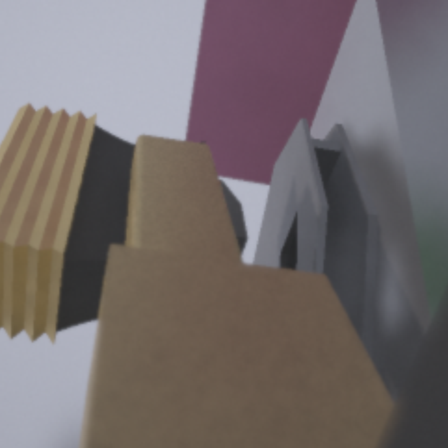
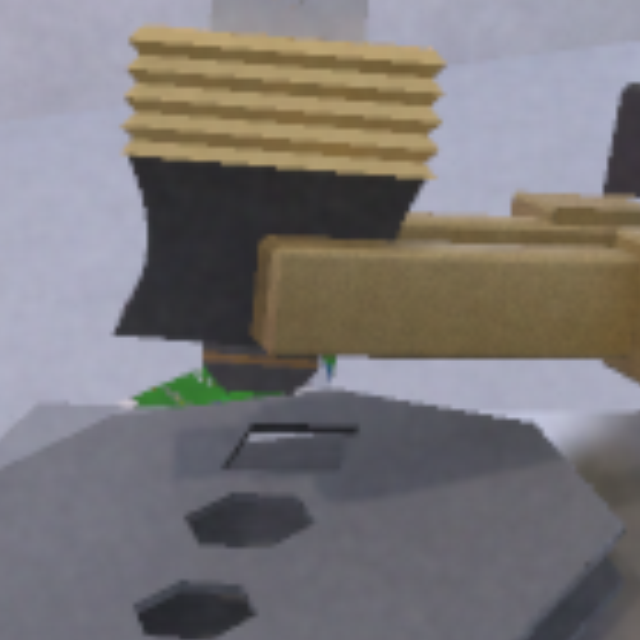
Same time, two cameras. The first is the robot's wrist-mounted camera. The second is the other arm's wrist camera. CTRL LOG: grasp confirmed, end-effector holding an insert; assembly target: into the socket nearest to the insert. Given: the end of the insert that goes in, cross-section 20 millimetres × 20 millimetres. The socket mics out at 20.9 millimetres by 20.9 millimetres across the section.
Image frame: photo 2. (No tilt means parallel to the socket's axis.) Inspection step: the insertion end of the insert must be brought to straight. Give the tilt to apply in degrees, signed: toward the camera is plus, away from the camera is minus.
-5°

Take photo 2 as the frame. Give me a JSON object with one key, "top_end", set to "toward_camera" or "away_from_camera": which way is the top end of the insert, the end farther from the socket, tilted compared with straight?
{"top_end": "away_from_camera"}

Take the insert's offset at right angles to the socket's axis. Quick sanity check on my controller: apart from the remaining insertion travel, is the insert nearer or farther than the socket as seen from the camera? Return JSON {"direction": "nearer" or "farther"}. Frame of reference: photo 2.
{"direction": "farther"}

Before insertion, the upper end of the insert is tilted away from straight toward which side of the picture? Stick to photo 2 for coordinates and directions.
Right

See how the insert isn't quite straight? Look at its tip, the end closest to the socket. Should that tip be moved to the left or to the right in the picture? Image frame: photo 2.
Right

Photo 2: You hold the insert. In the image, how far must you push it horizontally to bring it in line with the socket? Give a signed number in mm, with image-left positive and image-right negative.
-5.5 mm

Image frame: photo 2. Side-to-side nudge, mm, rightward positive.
5.5 mm

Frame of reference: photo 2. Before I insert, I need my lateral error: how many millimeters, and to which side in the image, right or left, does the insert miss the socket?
5.5 mm, left
